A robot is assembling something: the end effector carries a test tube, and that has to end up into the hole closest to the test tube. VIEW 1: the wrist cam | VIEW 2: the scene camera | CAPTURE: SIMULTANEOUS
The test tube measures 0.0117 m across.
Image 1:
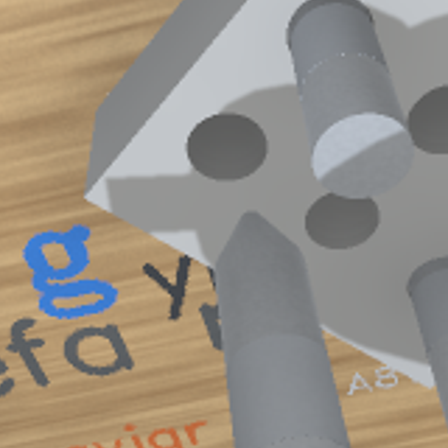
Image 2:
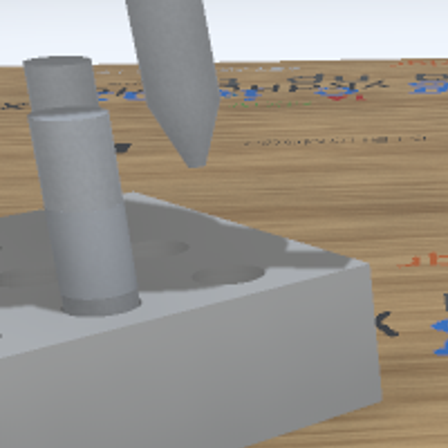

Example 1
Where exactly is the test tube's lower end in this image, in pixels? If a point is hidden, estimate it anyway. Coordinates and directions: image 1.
(250, 219)

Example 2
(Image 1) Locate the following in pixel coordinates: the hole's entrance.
(227, 148)

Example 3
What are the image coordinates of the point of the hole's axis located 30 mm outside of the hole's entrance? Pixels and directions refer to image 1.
(235, 279)

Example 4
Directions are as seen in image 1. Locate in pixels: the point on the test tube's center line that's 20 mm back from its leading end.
(269, 322)

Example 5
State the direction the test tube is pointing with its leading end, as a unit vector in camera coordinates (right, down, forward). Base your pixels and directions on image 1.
[-0.12, -0.63, 0.76]

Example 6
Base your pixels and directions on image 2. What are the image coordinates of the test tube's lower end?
(196, 165)

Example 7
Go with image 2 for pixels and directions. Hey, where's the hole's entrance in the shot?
(228, 274)

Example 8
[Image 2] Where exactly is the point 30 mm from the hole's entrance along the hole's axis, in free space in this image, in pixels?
(204, 97)

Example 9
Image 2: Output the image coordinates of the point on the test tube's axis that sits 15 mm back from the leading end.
(178, 73)

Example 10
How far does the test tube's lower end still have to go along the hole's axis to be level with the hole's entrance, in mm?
19 mm

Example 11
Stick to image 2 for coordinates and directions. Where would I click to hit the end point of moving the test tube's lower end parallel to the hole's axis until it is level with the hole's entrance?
(212, 275)

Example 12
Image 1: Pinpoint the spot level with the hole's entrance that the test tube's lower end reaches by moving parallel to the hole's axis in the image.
(243, 142)

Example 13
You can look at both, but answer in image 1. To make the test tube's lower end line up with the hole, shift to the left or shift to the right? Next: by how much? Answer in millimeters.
3 mm left

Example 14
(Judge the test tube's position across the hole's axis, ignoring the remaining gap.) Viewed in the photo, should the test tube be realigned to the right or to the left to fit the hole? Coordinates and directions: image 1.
Left

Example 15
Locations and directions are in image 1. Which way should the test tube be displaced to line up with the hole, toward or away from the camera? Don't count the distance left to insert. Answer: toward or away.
away

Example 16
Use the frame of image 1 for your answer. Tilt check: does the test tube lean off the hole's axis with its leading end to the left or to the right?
Left

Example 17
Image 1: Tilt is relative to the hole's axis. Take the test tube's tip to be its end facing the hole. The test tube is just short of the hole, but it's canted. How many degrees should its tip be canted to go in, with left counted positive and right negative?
-3°
